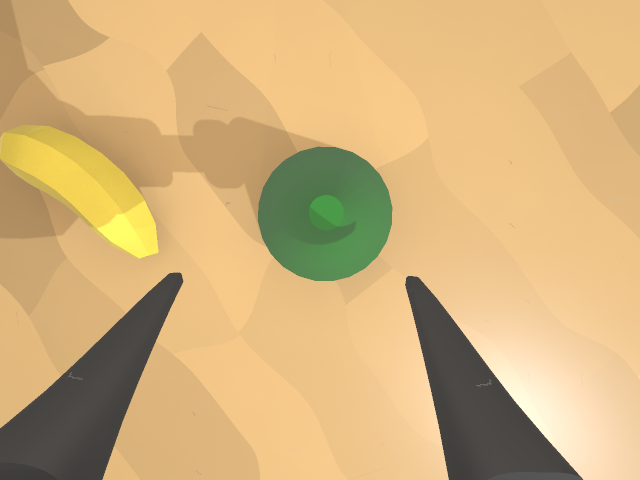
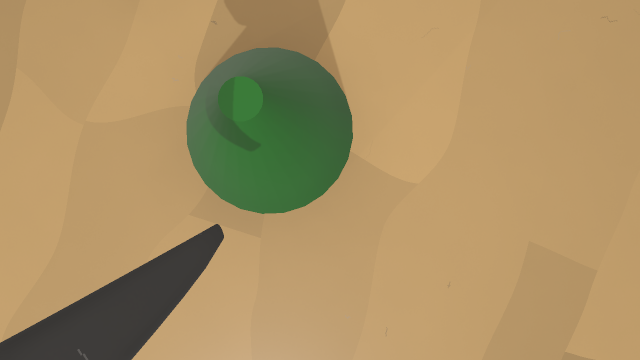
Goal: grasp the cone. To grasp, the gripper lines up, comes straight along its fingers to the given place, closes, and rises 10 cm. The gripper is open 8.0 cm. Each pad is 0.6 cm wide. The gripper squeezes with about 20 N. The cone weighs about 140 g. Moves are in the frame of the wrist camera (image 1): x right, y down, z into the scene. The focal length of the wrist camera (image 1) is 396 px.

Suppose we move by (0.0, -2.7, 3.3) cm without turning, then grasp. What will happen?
It's held firmly, and lifts cleanly.

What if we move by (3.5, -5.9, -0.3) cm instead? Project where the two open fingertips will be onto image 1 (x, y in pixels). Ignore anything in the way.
(280, 109) and (509, 112)

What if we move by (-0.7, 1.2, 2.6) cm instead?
(188, 300) and (376, 303)

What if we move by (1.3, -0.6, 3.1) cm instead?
(236, 256) and (419, 259)
